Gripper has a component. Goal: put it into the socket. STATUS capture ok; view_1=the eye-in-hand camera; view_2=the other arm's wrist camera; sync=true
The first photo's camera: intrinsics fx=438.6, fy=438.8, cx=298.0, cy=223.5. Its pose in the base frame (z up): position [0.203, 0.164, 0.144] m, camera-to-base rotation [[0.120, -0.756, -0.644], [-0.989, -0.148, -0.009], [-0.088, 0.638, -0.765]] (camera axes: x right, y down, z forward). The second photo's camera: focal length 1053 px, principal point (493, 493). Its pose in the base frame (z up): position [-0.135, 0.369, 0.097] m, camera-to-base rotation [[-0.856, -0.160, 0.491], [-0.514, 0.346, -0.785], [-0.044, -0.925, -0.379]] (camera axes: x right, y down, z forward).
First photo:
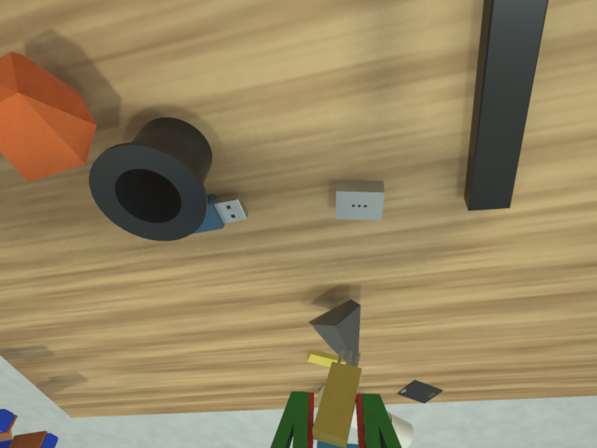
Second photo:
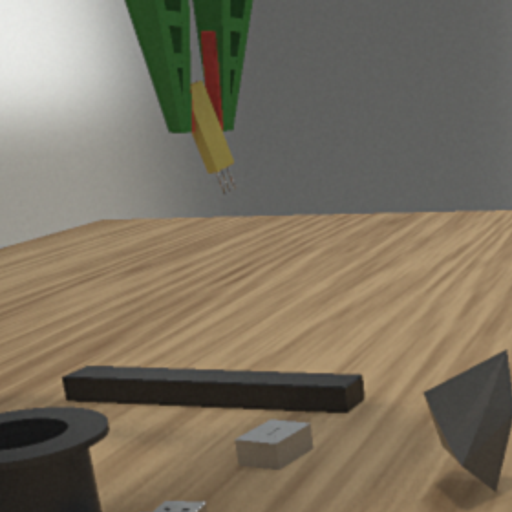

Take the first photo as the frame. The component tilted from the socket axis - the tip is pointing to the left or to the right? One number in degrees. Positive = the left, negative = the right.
-10.1
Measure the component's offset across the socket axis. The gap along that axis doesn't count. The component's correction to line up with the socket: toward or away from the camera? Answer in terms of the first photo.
Away
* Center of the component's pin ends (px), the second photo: (230, 191)
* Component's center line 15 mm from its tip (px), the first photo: (340, 391)
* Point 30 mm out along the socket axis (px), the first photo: (360, 254)
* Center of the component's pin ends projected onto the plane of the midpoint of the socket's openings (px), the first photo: (350, 203)
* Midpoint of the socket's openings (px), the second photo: (273, 431)
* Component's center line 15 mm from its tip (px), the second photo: (209, 138)
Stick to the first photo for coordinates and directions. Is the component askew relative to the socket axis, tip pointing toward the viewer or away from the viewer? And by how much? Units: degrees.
11.1 degrees away
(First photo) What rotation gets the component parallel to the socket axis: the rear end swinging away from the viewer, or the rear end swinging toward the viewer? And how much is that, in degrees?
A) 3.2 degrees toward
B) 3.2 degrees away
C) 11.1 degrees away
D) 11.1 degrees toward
C
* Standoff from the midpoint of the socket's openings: 74 mm
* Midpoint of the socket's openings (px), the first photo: (359, 206)
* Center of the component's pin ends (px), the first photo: (350, 352)
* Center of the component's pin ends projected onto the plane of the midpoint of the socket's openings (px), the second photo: (263, 434)
